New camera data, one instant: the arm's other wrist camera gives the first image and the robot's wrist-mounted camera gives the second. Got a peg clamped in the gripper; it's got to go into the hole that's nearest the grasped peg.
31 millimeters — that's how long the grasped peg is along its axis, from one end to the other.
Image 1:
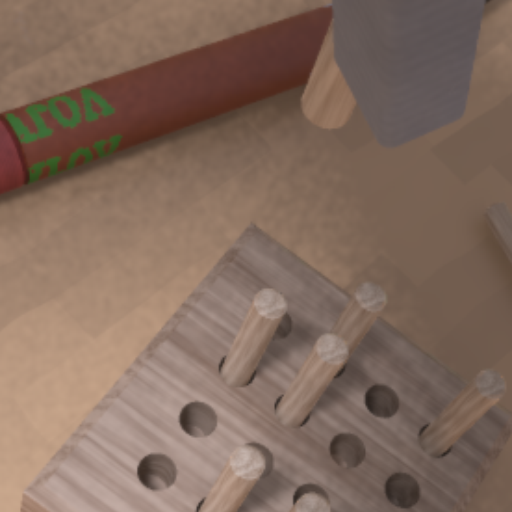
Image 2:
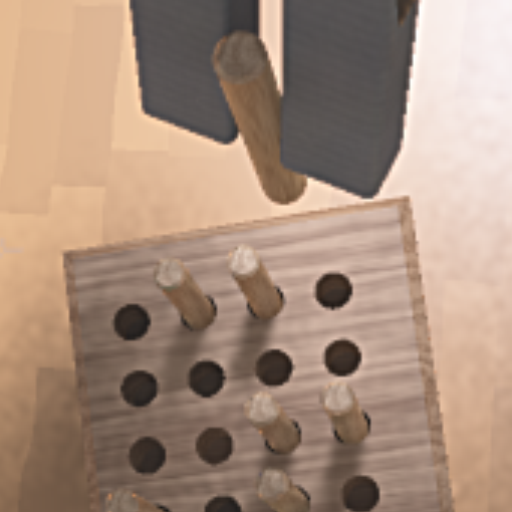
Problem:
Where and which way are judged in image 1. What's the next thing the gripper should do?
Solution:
Move the peg 1.5 mm to the right and 1.2 mm further from the camera. Then slide it straight in.
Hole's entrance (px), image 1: [198, 419]
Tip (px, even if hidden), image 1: [324, 109]
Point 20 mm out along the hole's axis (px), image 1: [225, 361]
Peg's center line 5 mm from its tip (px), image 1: [340, 73]
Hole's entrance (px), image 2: [342, 357]
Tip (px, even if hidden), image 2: [284, 184]
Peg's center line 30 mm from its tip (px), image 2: [240, 58]
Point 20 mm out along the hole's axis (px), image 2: [328, 325]
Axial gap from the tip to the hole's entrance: 73.4 mm
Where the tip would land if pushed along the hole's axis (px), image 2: [349, 346]
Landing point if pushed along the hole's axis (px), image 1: [185, 422]
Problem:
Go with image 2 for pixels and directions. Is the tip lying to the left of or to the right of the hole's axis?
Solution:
Right
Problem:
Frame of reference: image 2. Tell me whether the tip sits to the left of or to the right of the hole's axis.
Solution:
Right
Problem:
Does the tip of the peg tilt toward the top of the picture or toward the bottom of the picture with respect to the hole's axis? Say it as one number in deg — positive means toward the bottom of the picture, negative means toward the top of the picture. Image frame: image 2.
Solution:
1
